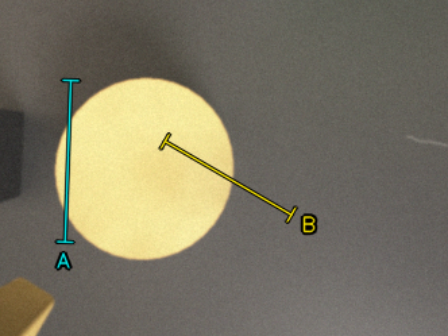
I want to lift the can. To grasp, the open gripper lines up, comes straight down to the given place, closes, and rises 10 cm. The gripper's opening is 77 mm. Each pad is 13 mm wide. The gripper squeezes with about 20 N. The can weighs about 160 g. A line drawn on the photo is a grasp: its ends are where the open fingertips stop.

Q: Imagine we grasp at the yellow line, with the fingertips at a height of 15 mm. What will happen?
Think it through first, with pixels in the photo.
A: Open fingertips: (165, 141) and (291, 214)
Way in: a finger hits the can at (155, 151).
Answer: A finger hits the can on the way in.
